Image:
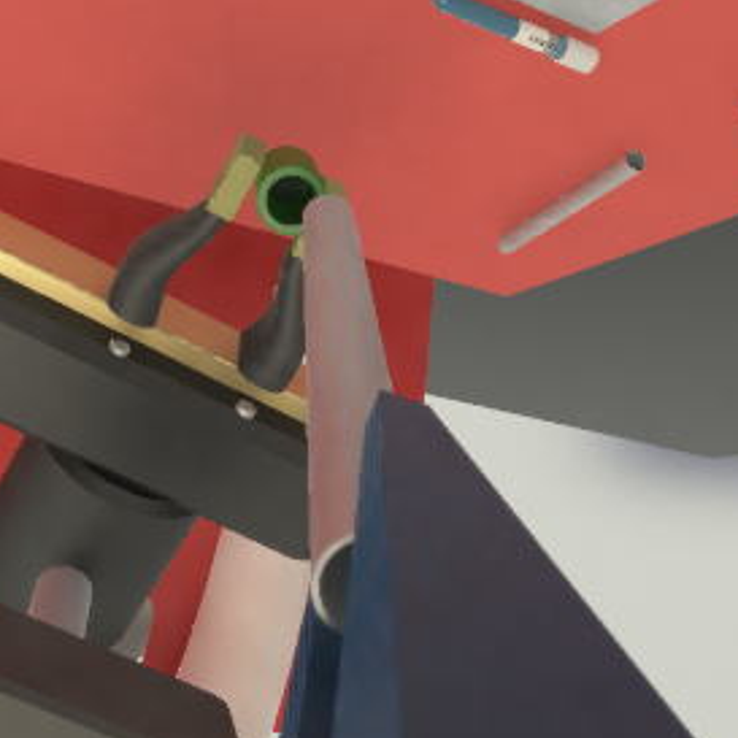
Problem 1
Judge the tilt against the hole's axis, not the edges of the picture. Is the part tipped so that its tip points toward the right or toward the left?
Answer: Its tip points toward the right.

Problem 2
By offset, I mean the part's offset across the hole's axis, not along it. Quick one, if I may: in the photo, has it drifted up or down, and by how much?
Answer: Down, 1.1 mm

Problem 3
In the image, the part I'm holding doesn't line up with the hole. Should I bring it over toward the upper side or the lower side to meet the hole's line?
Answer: upper

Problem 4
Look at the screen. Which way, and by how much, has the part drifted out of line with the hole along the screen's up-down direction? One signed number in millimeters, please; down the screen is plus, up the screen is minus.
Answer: +1.1 mm

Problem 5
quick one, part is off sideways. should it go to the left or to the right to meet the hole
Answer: to the left

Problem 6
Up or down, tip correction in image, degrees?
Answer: Down 2°

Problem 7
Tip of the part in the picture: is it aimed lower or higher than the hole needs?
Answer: higher
